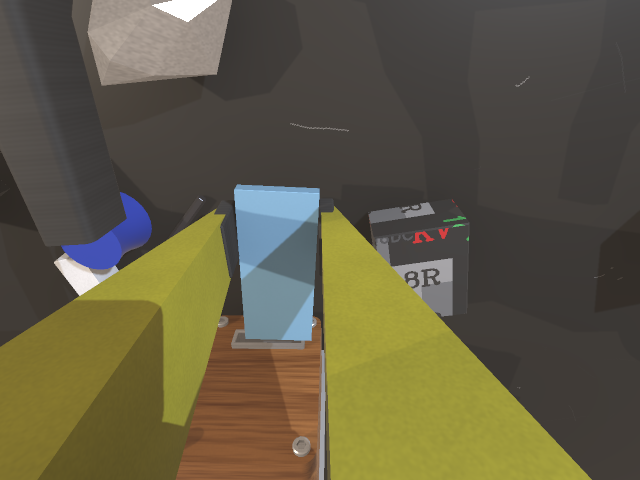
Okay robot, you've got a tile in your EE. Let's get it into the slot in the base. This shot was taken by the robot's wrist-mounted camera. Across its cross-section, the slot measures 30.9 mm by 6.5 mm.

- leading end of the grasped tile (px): [278, 335]
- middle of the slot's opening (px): [268, 337]
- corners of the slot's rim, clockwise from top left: [238, 331], [301, 332], [300, 342], [235, 341]
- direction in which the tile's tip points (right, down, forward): [-0.05, 0.86, 0.50]
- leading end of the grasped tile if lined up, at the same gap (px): [267, 326]
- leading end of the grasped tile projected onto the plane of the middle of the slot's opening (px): [280, 346]
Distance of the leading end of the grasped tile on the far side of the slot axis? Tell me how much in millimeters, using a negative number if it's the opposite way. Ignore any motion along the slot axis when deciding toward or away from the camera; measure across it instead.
-7
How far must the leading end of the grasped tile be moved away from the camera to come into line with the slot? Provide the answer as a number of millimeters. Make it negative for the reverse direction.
7
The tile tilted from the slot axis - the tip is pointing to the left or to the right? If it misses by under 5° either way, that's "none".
none
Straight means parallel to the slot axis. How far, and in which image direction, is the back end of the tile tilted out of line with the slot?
4° to the right
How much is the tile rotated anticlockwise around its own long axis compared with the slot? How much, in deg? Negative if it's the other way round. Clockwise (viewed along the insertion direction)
2
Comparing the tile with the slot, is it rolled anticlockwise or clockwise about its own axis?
anticlockwise
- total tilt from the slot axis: 4°
